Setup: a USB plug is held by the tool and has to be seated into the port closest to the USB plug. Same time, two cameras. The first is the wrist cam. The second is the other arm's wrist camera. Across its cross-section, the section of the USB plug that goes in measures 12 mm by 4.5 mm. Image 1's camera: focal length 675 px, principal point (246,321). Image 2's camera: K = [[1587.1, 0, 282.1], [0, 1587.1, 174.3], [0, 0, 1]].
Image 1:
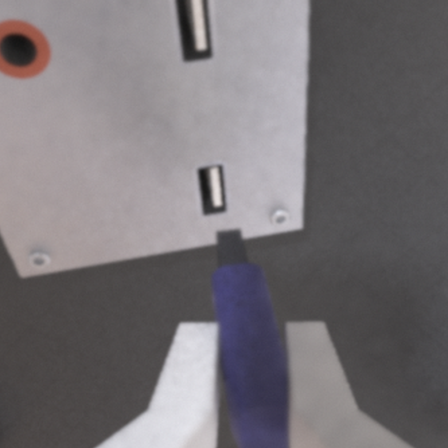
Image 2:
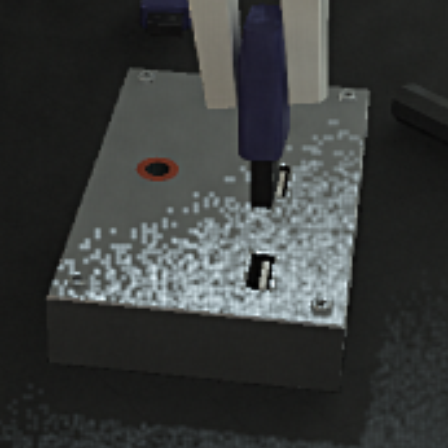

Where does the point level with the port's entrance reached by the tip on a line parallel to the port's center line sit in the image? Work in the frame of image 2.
(260,268)
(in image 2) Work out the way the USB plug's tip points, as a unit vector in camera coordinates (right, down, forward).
[-0.01, 0.88, 0.48]
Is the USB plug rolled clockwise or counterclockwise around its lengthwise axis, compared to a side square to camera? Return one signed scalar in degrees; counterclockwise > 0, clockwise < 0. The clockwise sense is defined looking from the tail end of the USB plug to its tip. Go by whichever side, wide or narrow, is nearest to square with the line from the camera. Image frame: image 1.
-6
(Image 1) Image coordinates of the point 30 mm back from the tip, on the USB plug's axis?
(254,383)
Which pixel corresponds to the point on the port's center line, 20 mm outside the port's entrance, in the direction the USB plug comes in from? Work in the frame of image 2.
(264,194)
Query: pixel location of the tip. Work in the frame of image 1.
(229,254)
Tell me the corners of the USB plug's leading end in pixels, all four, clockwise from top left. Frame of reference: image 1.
(215,230), (240,227), (242,277), (219,280)
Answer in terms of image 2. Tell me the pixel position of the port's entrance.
(260,271)
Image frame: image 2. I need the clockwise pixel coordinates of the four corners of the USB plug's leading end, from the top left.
(258,180), (279,181), (271,210), (249,208)
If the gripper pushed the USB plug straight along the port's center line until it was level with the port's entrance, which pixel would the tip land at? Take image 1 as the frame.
(211,186)
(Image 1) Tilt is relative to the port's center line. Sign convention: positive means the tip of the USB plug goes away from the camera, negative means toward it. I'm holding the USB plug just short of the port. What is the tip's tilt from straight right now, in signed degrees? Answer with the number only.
6
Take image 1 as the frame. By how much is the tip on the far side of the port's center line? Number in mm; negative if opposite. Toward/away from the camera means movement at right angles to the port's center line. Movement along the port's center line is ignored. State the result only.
-1.1
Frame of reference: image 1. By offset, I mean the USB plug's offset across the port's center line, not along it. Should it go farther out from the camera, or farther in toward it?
Farther out from the camera, 1.1 mm.
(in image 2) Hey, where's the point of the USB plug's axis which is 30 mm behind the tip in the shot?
(264,62)
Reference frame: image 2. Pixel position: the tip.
(264,194)
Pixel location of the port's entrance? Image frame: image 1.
(212,190)
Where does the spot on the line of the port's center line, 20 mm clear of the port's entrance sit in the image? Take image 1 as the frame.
(230,262)
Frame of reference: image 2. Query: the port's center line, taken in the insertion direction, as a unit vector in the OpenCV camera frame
[-0.05, 0.83, 0.56]
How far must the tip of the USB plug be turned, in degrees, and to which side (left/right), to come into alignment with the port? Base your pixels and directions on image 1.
2 degrees, left
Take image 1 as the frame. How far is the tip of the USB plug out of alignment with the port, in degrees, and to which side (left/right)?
2 degrees, right
